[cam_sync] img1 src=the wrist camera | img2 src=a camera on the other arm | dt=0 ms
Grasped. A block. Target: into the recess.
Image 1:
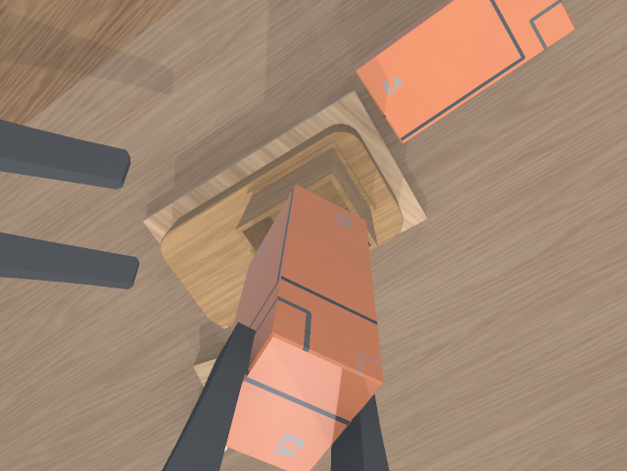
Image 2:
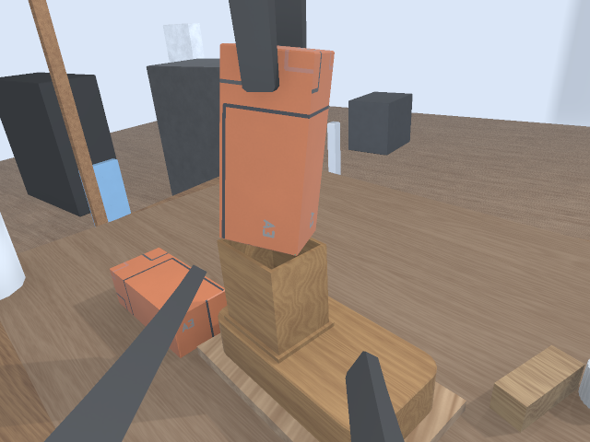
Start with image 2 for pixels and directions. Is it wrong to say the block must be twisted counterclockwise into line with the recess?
Yes
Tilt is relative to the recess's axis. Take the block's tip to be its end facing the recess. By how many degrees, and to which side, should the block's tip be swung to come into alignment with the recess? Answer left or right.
8 degrees, right
